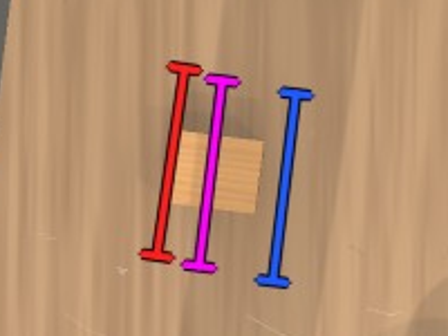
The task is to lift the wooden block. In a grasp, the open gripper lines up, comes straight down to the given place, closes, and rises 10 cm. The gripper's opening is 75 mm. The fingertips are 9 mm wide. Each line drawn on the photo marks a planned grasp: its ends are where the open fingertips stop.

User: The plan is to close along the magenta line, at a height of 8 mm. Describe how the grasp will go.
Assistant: It's held firmly, and lifts cleanly.
